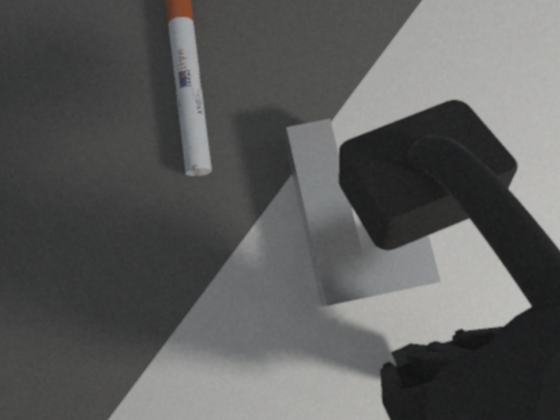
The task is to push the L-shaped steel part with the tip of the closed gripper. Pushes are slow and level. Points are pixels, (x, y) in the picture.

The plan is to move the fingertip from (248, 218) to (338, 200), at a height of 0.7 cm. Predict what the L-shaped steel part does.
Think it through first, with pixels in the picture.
In the picture, it goes mostly right.
The center of mass is at (344, 228).
The push's line passes above the center of mass.
Pushing right, above the center of mass, turns it clockwise.
Answer: It slides, and turns clockwise by about 30° (seen from above).
